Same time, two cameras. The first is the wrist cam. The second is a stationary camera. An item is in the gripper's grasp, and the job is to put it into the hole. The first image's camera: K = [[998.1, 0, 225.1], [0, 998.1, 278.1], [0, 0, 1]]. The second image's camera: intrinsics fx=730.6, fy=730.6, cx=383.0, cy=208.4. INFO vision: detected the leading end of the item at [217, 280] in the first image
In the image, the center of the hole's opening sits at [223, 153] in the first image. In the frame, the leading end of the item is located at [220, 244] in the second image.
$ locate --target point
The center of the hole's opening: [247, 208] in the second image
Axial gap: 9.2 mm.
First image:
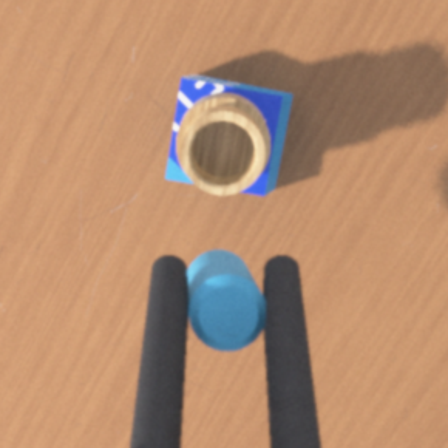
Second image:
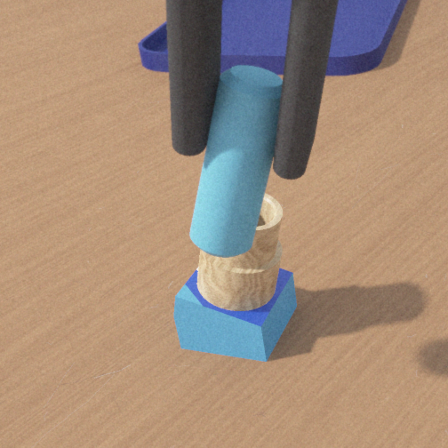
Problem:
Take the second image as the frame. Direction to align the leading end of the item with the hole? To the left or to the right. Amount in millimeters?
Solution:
6.1 mm right
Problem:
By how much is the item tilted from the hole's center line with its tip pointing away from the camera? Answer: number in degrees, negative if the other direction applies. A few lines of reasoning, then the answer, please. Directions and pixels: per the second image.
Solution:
Tip at [220, 244]
30 mm back along its center line: [242, 140]
If it were straight, that would be at [232, 145]
The difference has a component of 7.2 px further from the camera
At about 2.19 px/mm, that's 7.2 / 2.19 = 3.3 mm
Its rear end leans asin(3.3 / 30) = 6° that way, so its tip points nearer to the camera
Final answer: -6
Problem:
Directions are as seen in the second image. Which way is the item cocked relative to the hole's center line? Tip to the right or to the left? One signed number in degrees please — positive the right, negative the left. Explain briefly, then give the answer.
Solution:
Tip at [220, 244]
30 mm back along its center line: [242, 140]
If it were straight, that would be at [232, 145]
The difference has a component of 9.3 px to the right
At about 4.3 px/mm, that's 9.3 / 4.3 = 2.2 mm
Its rear end leans asin(2.2 / 30) = 4° that way, so its tip points to the left
Final answer: -4
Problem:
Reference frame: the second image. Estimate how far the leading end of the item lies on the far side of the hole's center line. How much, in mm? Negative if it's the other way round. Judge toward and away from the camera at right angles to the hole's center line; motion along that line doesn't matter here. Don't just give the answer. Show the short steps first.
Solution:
Tip at [220, 244], hole at [247, 208]
Gap along the axis ≈ 9.2 mm
Pushed straight in, it lands at [216, 271]
Its miss has a component of 65.4 px nearer to the camera
Scale that way ≈ 2.21 px/mm
Offset = 65.4 / 2.21 = 29.6 mm
Final answer: -29.6
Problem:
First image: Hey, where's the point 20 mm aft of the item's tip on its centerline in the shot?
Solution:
[221, 293]
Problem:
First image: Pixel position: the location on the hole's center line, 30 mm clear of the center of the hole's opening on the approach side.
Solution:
[222, 173]
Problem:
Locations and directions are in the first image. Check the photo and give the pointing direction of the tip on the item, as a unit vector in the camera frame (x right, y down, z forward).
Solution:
[-0.05, -0.15, 0.99]
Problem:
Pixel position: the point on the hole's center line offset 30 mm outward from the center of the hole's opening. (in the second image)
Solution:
[260, 122]
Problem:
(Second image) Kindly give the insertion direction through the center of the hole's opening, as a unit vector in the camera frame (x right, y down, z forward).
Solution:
[-0.22, 0.80, 0.56]
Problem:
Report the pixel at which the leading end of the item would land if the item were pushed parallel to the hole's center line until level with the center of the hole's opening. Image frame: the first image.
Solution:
[218, 270]
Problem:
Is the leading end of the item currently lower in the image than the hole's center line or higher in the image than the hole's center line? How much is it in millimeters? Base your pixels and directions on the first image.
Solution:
30.2 mm lower
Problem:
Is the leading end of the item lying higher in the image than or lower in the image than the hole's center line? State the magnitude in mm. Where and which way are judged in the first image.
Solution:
30.2 mm lower
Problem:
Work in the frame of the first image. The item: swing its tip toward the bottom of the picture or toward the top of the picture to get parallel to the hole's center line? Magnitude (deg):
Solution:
7 deg up
